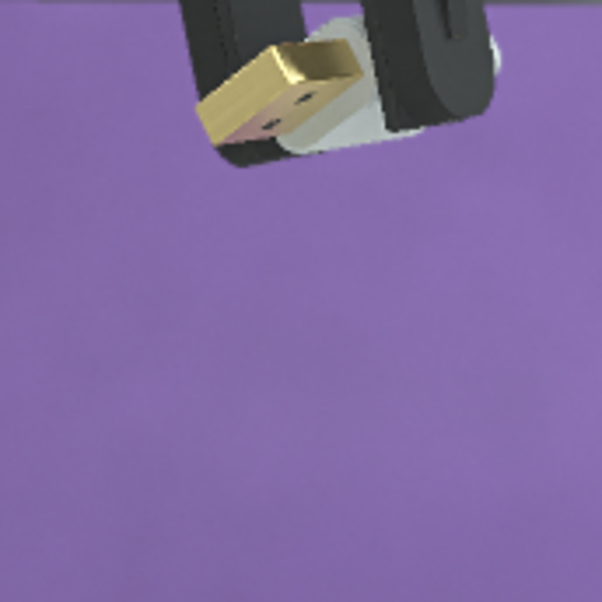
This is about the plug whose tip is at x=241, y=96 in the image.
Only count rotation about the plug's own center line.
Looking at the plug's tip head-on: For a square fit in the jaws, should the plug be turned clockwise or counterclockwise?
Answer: Clockwise

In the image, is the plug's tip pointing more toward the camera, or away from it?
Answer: Toward
